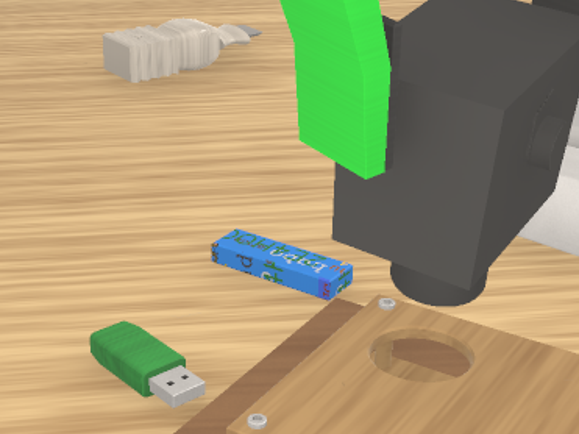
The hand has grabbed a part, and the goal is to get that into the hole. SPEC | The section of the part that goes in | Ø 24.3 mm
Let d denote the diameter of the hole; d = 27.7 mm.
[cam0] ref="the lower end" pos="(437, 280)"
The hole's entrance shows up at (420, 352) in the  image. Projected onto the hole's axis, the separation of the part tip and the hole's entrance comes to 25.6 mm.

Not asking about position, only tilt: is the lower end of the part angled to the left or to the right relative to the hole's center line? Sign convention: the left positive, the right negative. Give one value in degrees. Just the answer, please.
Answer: 3
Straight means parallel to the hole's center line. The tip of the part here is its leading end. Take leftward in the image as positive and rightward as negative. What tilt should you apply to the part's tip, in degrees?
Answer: -3°
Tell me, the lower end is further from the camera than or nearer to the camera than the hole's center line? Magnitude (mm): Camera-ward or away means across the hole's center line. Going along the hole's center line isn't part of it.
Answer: nearer, 6 mm
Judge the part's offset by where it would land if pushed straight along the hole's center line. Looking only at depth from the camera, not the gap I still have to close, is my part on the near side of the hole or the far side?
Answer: It's on the near side.
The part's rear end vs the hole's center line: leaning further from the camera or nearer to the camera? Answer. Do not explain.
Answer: nearer
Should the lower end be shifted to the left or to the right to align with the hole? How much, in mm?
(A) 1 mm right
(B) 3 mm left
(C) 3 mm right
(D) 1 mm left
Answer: B
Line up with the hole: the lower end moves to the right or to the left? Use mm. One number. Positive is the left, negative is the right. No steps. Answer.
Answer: 3
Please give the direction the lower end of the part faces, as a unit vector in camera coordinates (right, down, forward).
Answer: [-0.03, 0.83, 0.55]
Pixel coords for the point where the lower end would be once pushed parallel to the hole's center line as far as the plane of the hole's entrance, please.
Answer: (429, 365)
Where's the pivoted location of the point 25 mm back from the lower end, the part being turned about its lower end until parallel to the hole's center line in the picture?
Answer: (445, 190)
